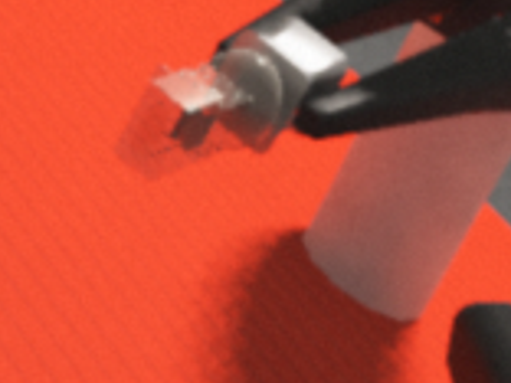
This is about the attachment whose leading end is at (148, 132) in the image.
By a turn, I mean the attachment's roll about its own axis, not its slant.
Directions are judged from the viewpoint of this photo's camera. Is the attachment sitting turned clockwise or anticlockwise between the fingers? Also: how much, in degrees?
Clockwise, 4°
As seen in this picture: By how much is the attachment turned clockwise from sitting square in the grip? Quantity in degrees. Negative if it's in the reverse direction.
4
